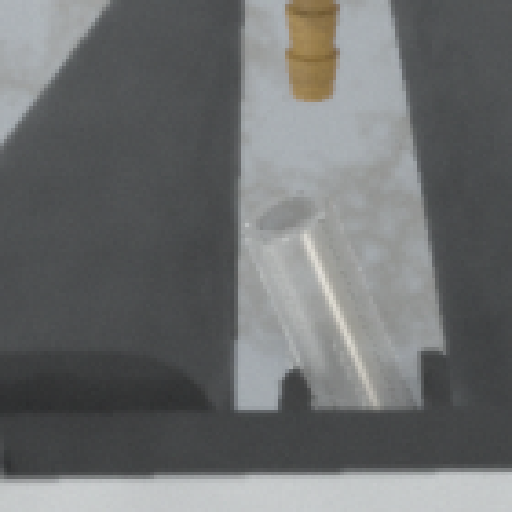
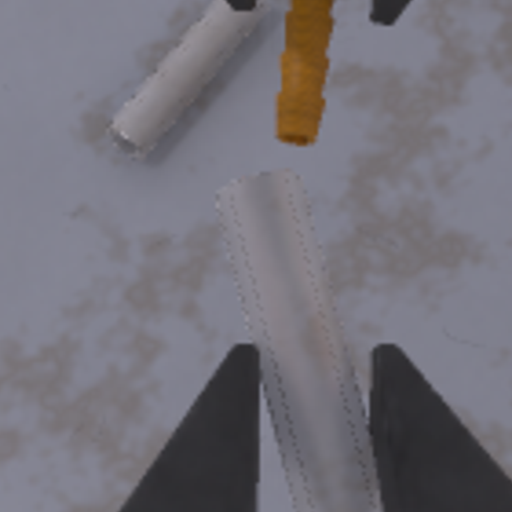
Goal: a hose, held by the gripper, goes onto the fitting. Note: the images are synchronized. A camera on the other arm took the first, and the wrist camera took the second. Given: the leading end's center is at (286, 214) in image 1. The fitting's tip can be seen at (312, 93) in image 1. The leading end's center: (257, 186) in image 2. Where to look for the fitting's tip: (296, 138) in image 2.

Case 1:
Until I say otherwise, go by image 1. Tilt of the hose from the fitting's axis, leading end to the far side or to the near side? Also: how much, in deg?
0°

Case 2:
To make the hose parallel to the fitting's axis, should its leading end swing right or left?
Right

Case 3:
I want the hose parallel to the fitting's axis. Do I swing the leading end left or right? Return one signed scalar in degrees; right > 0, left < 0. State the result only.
21

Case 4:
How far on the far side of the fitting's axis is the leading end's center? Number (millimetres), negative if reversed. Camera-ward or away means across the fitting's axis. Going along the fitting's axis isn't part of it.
-8.7
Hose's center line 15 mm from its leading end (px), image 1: (342, 349)
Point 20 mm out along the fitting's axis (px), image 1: (312, 280)
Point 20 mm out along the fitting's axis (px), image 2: (274, 325)
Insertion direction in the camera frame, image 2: [0.10, -0.97, 0.23]
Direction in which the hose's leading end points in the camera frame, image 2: [-0.26, -0.94, 0.23]
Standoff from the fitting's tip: 8.2 mm
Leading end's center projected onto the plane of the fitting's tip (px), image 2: (267, 107)
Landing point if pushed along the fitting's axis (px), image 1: (286, 132)
